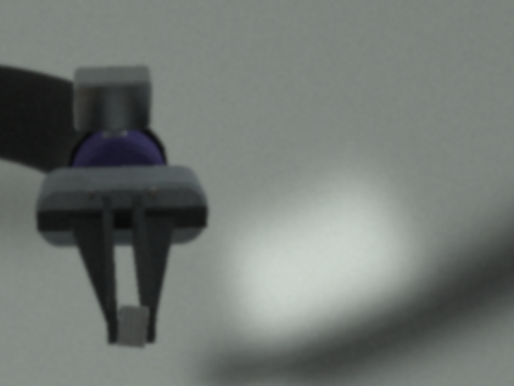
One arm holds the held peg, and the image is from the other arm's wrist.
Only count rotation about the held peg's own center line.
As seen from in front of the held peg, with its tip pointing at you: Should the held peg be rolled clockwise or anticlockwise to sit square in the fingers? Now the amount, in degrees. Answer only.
6.2° anticlockwise
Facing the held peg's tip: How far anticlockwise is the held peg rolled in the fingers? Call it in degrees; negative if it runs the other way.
-6.2
